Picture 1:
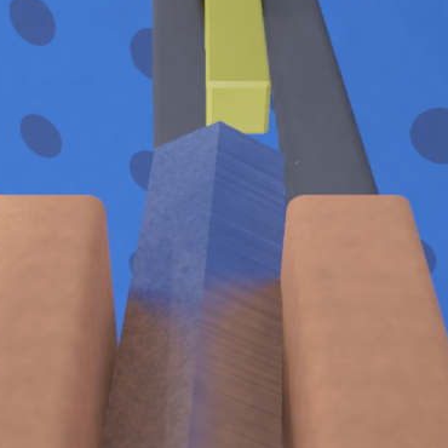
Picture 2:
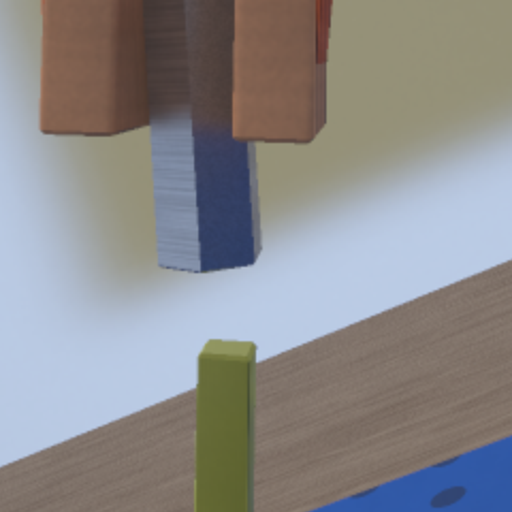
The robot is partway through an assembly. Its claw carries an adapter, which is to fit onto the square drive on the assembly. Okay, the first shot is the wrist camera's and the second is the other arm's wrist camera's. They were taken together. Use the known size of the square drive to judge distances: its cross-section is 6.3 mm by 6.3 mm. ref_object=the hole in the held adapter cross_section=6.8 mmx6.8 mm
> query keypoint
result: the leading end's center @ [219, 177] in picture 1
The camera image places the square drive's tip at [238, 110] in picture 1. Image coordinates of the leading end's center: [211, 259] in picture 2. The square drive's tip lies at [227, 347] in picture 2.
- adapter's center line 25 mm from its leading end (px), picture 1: [198, 400]
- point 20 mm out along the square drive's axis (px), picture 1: [247, 243]
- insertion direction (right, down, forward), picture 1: [0.00, -0.67, 0.74]
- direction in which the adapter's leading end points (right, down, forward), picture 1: [0.08, -0.69, 0.72]
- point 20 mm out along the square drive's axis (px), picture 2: [231, 180]
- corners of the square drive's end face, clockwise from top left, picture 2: [209, 338], [252, 341], [246, 356], [201, 352]
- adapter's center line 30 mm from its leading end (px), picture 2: [196, 13]
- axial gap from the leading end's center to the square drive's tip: 10.4 mm
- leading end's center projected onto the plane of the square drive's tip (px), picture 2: [209, 347]
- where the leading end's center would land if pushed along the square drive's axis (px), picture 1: [217, 114]
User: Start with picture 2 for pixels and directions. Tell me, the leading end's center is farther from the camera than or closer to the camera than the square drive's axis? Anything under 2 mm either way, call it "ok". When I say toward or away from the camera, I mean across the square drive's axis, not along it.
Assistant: ok
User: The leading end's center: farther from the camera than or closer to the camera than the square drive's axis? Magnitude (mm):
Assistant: closer, 0.1 mm
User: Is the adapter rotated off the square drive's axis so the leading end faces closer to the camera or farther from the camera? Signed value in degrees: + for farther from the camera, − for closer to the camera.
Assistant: 1
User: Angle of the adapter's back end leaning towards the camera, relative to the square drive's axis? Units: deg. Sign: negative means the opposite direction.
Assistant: 1
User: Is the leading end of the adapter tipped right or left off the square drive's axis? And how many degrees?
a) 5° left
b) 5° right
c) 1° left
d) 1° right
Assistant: b
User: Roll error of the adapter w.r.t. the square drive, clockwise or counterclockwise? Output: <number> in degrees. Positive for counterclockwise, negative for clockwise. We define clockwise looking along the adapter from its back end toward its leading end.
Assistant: -30
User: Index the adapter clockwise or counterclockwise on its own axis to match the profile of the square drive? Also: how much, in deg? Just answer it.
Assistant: counterclockwise, 30°
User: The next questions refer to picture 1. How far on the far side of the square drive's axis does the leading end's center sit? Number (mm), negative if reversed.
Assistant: 0.3
